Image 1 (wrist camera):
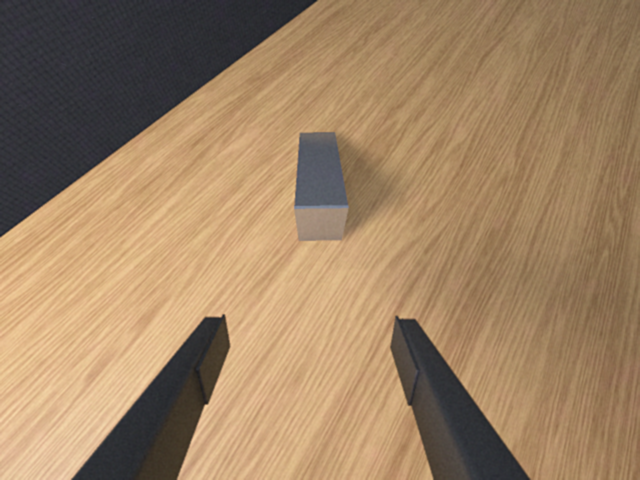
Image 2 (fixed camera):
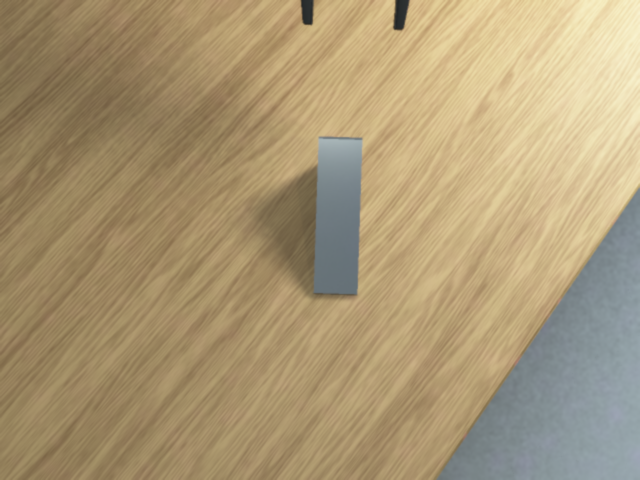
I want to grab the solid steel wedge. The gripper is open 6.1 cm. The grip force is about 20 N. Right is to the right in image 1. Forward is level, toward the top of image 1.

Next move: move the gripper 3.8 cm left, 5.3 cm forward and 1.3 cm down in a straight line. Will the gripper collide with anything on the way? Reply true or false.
false
